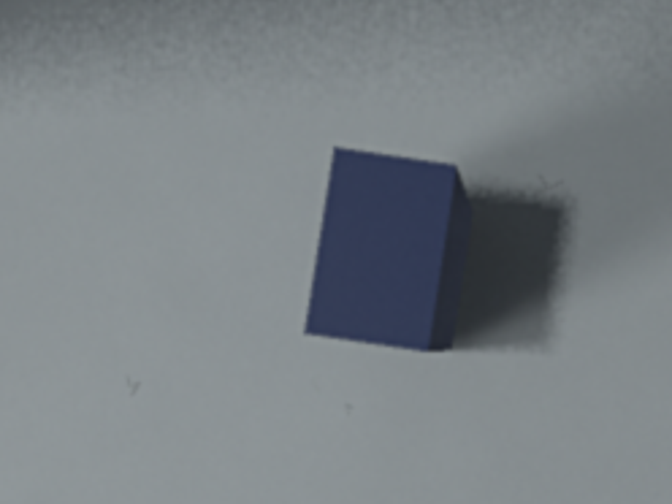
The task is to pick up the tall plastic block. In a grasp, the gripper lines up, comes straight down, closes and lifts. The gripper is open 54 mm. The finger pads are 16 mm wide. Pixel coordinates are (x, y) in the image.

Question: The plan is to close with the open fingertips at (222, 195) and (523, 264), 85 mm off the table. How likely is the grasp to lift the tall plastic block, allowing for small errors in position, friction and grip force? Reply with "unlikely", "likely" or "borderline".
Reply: unlikely
